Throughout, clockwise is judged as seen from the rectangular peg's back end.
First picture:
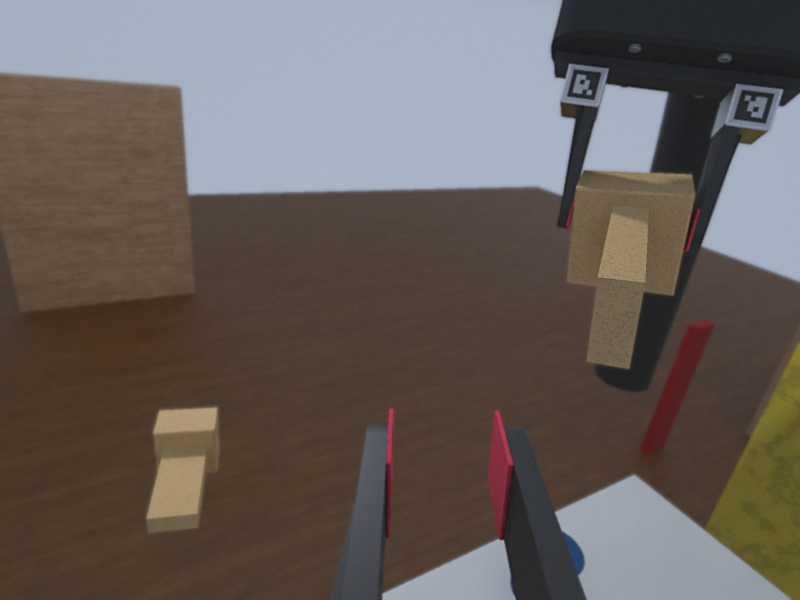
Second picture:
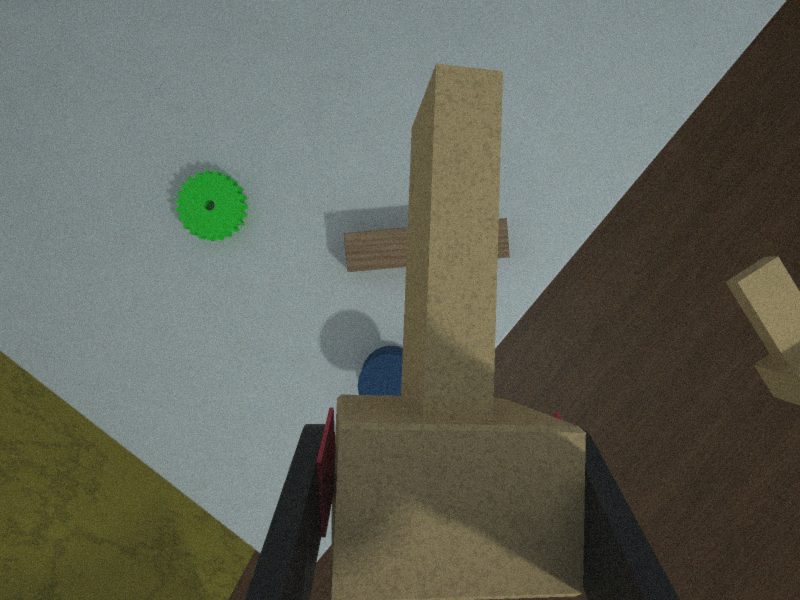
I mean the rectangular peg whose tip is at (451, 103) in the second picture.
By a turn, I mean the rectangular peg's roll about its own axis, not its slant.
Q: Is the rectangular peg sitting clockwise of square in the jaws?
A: Yes
